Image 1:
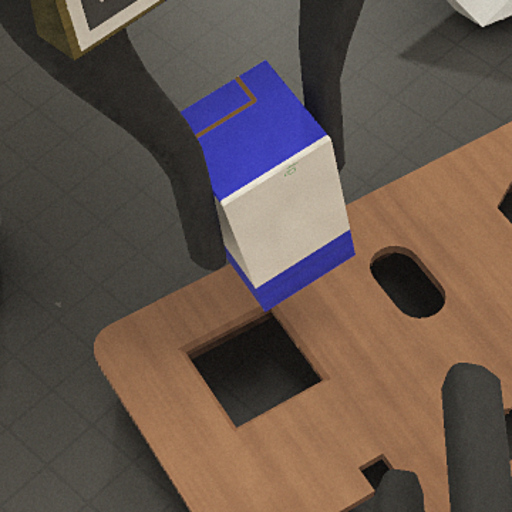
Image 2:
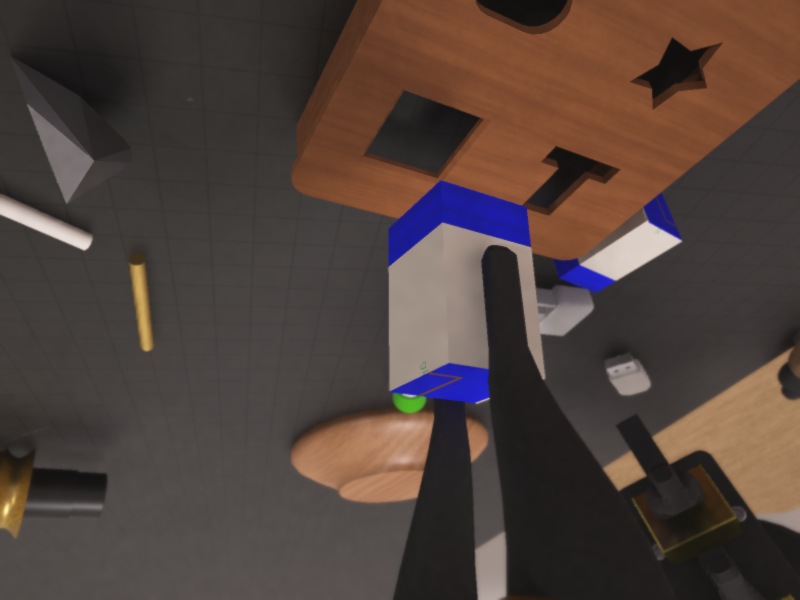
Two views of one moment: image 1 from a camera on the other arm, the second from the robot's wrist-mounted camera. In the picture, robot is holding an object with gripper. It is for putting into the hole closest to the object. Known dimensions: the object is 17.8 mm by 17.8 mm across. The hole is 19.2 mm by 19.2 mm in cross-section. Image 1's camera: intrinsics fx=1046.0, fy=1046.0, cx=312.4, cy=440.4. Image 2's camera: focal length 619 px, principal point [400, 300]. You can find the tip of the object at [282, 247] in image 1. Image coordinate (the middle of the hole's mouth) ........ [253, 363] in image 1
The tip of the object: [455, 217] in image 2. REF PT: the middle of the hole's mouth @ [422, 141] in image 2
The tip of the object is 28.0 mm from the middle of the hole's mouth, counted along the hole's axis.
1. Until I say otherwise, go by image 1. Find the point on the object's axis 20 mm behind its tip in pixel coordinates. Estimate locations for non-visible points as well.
[259, 176]
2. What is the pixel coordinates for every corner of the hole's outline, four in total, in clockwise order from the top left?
[184, 349], [270, 305], [323, 377], [236, 425]
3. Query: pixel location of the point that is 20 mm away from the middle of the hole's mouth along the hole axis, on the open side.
[249, 304]
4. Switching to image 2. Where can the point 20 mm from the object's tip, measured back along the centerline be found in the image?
[461, 321]
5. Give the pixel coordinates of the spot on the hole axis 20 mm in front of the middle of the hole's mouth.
[435, 213]
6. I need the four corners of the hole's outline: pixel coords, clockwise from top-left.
[404, 93], [484, 122], [438, 181], [363, 159]
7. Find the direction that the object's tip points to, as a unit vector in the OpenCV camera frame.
[-0.01, -0.92, 0.39]
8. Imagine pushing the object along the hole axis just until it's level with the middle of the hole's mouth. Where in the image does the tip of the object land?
[434, 109]
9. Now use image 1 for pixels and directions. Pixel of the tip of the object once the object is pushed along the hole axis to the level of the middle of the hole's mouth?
[285, 335]
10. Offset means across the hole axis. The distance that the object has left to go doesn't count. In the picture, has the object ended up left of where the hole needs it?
No
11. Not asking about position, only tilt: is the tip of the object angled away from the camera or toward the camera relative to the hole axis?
Away
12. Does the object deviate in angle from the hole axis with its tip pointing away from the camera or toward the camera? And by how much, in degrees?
4° away
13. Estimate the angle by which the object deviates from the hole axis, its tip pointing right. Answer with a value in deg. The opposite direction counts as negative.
9
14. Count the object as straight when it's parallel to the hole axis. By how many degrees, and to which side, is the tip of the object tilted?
9° to the right
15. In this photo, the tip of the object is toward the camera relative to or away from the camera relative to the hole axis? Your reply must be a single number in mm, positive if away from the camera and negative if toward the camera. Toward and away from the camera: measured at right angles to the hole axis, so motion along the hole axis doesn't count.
5.8
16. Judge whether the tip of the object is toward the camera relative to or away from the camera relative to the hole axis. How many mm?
5.8 mm away
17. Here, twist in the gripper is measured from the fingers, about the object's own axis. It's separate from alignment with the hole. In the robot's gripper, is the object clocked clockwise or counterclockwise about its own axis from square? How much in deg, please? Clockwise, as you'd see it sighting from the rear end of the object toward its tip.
14° clockwise
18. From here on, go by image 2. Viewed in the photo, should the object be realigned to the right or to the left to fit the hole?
Left
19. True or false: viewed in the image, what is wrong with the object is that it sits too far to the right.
True
